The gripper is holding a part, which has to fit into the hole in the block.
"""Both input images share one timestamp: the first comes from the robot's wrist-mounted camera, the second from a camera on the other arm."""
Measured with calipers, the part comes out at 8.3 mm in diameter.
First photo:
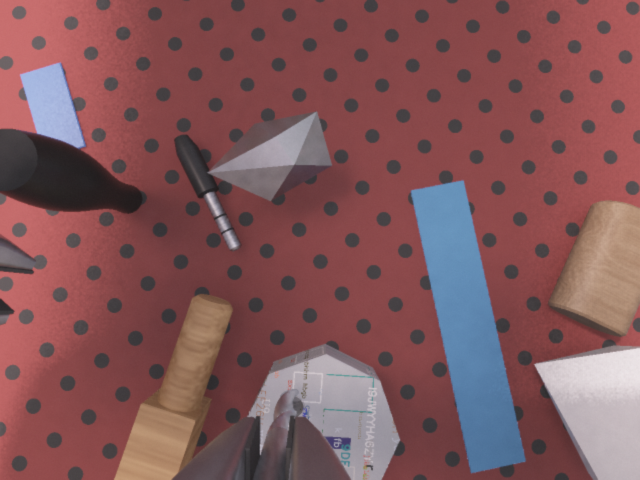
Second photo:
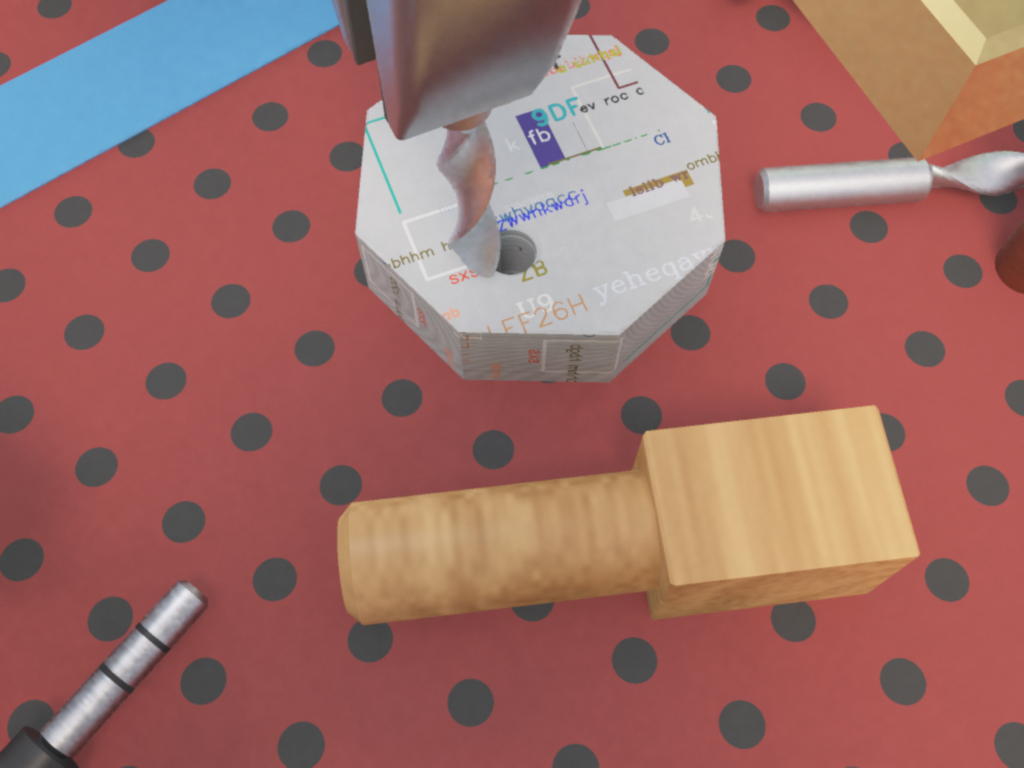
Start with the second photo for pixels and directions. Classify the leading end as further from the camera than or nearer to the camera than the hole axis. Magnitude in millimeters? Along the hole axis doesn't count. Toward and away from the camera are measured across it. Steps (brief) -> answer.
The second photo: leading end at (475, 260), hole at (510, 249)
The first photo: leading end at (289, 394), hole at (292, 407)
Let g be the gap along the axis, d the offset away from the second photo's camera, and s the offset to the right in the second photo
s ≈ -5.7 mm
In the second photo it looks -1.8 mm out along the axis: 0.52 g + 0.85 d + 0.03 s = -1.8
In the first photo it looks -2.3 mm across the axis (right is positive): 0.97 d - 0.26 s = -2.3
Solving: g = 3.2 mm, d = -3.9 mm
Answer: Nearer, 3.9 mm
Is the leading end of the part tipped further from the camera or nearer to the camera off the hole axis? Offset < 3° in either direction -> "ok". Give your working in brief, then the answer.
Leading end at (475, 260)
30 mm back along its center line: (464, 148)
If it were straight, that would be at (469, 145)
The difference has a component of 3.2 px nearer to the camera
At about 6.06 px/mm, that's 3.2 / 6.06 = 0.5 mm
Its rear end leans asin(0.5 / 30) = 1° that way, so its leading end points further from the camera
Answer: ok
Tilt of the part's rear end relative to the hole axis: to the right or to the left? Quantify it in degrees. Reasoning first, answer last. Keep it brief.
Leading end at (475, 260)
30 mm back along its center line: (464, 148)
If it were straight, that would be at (469, 145)
The difference has a component of 4.7 px to the left
At about 7.41 px/mm, that's 4.7 / 7.41 = 0.6 mm
Its rear end leans asin(0.6 / 30) = 1° that way, so its leading end points to the right
Answer: Left, 1°
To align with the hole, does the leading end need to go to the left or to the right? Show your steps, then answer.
Leading end at (475, 260), hole at (510, 249)
Gap along the axis ≈ 3.2 mm
Pushed straight in, it lands at (476, 270)
Its miss has a component of 34.7 px to the left
Scale that way ≈ 6.06 px/mm
Offset = 34.7 / 6.06 = 5.7 mm
Answer: Right
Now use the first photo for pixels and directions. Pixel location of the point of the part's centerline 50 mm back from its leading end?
(274, 460)
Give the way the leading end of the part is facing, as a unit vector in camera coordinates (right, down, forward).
[-0.01, 0.08, 1.00]
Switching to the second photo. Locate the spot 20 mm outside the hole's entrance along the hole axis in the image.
(510, 178)
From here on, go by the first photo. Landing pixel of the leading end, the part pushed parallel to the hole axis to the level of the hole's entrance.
(290, 391)
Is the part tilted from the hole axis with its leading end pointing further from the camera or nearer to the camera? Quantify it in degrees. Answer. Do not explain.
Further, 1°
